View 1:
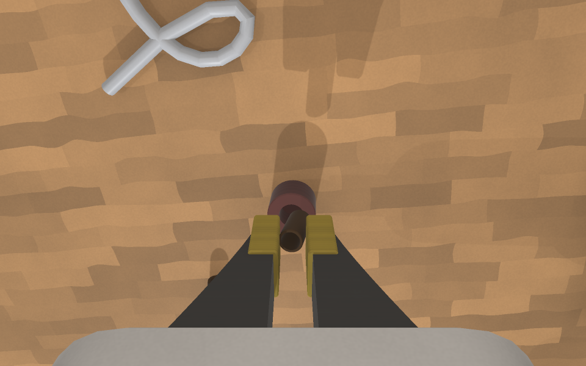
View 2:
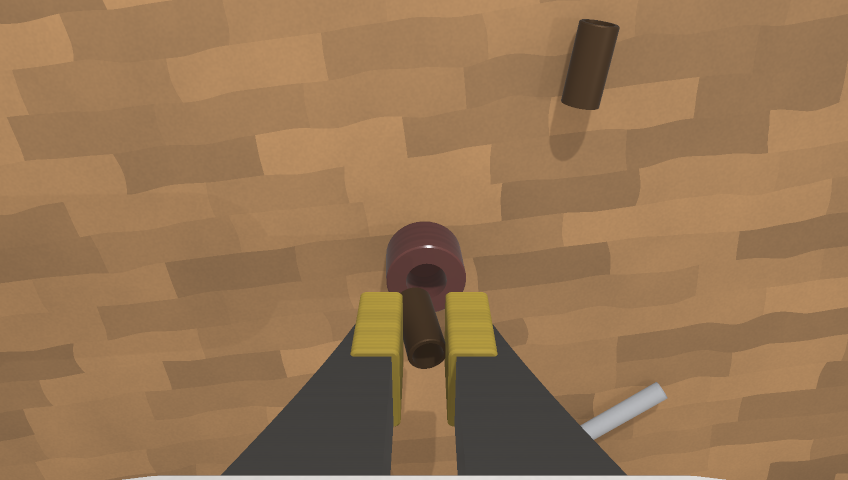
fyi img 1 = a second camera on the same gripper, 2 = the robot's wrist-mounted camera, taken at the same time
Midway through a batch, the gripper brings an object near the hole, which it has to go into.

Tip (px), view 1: (299, 220)
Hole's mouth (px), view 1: (291, 215)
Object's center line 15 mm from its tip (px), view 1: (292, 237)
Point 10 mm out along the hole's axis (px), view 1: (289, 228)
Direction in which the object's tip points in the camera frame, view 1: [0.20, -0.31, 0.93]
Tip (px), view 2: (412, 302)
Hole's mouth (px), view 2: (426, 281)
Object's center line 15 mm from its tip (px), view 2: (425, 345)
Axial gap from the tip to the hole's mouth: 7 mm
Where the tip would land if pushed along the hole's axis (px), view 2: (411, 287)
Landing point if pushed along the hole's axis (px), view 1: (300, 212)

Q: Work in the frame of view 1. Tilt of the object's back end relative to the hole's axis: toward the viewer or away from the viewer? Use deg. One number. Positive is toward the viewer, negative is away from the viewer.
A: 5

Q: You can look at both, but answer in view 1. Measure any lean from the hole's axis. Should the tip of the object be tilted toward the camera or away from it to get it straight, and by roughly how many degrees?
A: Toward the camera, 5°

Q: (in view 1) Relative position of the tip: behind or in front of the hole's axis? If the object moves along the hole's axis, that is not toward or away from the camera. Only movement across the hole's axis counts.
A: In front

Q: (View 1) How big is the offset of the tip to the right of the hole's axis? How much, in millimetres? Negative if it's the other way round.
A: 3

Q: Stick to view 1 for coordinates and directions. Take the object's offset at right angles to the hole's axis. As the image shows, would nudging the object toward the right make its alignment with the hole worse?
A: Yes

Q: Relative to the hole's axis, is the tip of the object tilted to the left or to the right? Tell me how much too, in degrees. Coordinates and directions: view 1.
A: Right, 9 degrees

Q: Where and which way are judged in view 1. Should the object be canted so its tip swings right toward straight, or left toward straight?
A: Left
